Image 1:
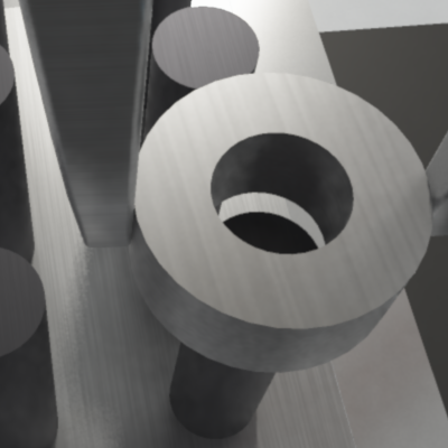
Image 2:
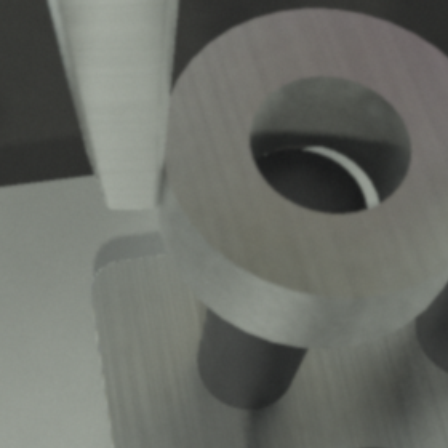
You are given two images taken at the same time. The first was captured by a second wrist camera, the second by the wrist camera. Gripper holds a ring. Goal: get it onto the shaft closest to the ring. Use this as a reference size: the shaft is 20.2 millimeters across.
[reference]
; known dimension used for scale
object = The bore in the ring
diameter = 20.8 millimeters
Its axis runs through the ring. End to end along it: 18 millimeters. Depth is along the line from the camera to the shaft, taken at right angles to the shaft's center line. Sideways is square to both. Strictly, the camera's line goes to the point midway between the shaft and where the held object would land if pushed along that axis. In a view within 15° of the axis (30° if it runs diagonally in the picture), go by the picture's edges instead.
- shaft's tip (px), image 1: [262, 264]
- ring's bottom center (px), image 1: [261, 247]
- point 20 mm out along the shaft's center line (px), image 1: [285, 202]
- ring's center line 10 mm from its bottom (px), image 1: [272, 217]
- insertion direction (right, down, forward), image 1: [0.01, 0.45, 0.89]
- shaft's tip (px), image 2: [299, 207]
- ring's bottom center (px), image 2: [307, 206]
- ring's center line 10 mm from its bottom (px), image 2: [319, 172]
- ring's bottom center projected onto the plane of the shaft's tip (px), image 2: [303, 216]
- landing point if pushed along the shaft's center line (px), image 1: [258, 256]
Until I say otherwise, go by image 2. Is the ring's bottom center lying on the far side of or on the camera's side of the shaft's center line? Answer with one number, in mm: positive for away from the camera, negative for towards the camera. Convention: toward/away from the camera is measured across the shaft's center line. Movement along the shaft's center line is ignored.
-1.2
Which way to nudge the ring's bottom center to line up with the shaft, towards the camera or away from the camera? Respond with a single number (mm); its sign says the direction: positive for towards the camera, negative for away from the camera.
-1.2
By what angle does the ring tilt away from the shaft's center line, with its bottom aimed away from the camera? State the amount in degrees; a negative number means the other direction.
0
